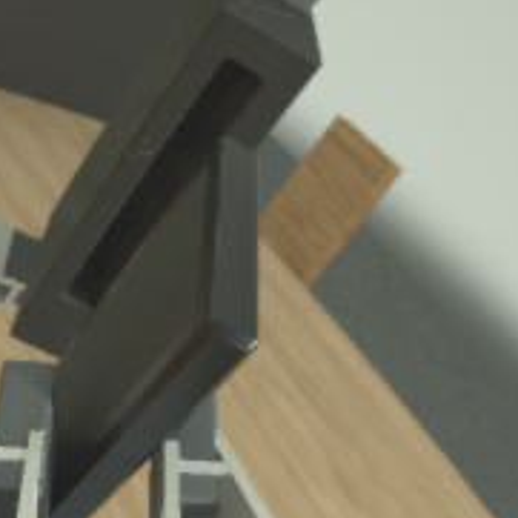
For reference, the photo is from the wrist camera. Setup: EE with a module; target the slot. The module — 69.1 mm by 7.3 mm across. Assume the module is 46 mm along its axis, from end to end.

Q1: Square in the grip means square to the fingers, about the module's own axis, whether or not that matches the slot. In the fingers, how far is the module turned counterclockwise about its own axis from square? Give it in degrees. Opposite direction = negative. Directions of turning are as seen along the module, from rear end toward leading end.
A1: -25
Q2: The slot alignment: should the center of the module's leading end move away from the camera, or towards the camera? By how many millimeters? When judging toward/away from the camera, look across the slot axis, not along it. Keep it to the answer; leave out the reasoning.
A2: 0.0 mm
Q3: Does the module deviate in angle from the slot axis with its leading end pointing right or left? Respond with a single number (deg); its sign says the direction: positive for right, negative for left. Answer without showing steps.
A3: 0
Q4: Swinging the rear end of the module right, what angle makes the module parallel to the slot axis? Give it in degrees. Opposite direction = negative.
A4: 0
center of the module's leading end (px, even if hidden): (136, 280)
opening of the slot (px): (152, 197)
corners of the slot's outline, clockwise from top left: (226, 57), (264, 80), (94, 311), (62, 296)
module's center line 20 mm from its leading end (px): (122, 356)
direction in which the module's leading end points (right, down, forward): [0.13, -0.73, 0.67]
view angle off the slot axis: 33°
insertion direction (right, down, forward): [0.13, -0.73, 0.67]
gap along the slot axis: 27.9 mm
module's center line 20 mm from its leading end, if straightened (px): (122, 356)
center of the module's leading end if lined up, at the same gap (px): (136, 280)
